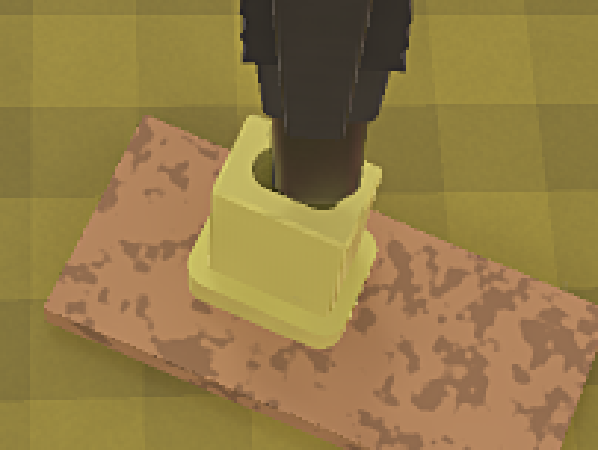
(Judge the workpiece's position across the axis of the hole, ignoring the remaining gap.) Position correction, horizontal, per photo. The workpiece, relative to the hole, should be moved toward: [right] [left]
Left
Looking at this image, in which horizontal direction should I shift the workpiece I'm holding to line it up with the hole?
To the left.
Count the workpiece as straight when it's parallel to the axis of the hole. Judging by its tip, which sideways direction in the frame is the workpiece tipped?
Right
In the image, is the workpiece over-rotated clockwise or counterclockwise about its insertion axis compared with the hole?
counterclockwise
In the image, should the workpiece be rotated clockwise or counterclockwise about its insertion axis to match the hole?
clockwise
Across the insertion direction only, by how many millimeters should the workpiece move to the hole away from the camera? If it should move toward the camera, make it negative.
+2.0 mm
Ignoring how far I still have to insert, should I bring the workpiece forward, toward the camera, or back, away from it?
I should bring it back.
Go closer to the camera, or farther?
Farther.
